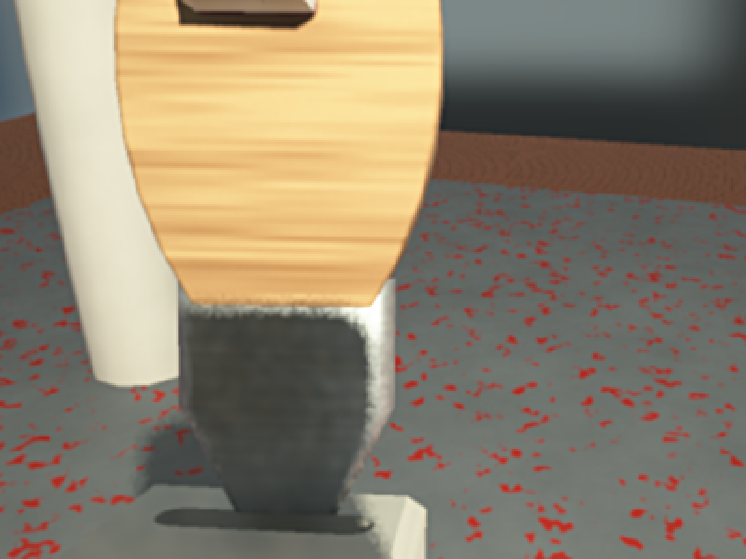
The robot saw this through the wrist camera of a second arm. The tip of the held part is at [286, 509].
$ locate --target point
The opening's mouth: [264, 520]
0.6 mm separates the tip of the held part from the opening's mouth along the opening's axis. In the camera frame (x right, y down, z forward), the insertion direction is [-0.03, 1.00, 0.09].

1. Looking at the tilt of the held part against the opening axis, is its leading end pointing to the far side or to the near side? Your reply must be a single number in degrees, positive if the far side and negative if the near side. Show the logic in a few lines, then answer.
If it were straight, the held part would be seen about 71° from end-on
It's seen about 71° from end-on
Its back end leans 71 - 71 = 0°
Answer: 0

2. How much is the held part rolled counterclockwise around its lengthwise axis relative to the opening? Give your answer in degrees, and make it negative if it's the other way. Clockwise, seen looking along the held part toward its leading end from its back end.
+2

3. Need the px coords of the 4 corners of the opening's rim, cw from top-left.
[146, 525], [168, 506], [376, 516], [369, 535]

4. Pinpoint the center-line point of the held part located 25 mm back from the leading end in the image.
[287, 295]

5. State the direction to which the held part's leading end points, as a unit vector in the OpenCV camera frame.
[-0.02, 1.00, 0.09]

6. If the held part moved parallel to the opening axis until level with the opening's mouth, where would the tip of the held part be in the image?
[286, 515]
